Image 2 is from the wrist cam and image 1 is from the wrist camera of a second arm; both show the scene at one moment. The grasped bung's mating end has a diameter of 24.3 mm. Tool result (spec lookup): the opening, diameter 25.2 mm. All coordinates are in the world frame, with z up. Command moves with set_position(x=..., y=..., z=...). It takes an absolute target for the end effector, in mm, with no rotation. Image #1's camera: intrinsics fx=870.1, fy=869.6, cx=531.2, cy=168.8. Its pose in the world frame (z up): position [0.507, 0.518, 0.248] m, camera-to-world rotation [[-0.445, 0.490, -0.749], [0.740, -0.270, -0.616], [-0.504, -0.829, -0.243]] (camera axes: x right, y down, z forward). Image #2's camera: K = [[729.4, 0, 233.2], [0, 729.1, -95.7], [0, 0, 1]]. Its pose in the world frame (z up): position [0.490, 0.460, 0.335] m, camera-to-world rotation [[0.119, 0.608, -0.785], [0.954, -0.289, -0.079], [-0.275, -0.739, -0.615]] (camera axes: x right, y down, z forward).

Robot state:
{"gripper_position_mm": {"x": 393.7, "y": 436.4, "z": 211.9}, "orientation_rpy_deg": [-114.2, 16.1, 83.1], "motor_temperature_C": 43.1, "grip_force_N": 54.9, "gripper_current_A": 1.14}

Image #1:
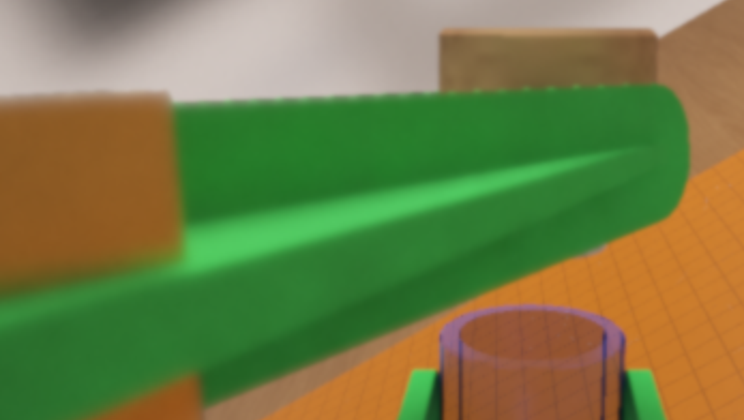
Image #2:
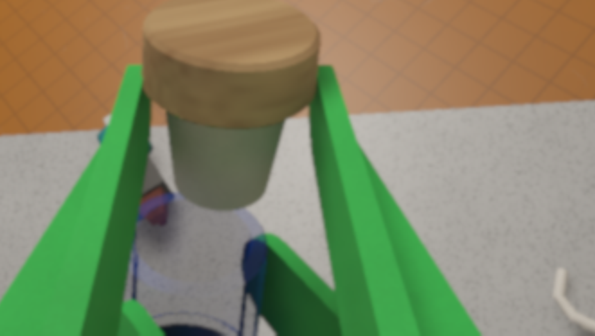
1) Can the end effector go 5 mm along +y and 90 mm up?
set_position(x=393.7, y=441.4, z=301.9)
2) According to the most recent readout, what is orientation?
[-114.2, 16.1, 83.1]
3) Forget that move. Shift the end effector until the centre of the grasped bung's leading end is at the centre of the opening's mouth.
set_position(x=396.7, y=425.9, z=198.2)
